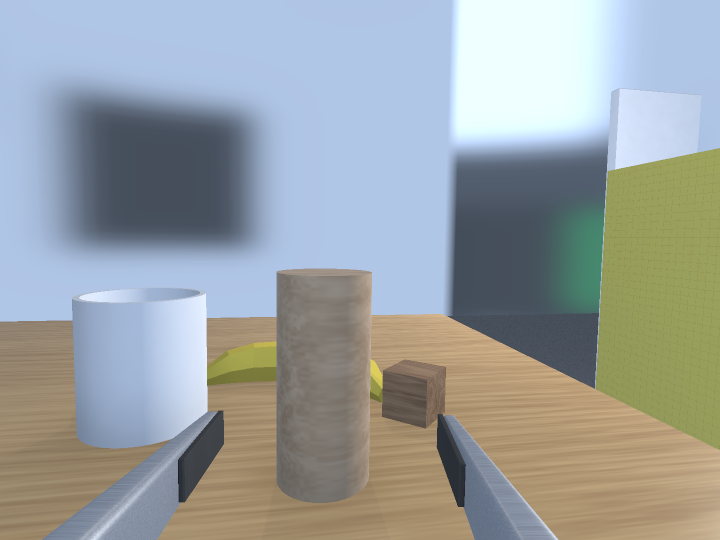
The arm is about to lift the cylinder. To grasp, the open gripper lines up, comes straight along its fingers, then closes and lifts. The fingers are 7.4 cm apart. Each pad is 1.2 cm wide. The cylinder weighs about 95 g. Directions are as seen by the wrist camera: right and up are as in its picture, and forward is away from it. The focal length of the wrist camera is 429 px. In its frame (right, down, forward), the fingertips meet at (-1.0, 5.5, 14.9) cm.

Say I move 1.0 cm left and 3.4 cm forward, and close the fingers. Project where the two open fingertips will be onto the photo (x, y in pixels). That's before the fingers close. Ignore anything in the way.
(226, 397) and (400, 400)

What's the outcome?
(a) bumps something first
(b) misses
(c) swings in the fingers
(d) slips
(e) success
b

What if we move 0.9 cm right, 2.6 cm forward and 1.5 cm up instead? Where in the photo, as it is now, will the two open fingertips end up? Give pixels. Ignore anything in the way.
(265, 366) and (447, 369)

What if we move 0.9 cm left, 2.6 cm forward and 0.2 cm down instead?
(223, 407) and (404, 410)

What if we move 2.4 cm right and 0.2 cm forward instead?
(294, 425) and (505, 428)

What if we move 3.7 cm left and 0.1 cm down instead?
(117, 430) and (330, 433)
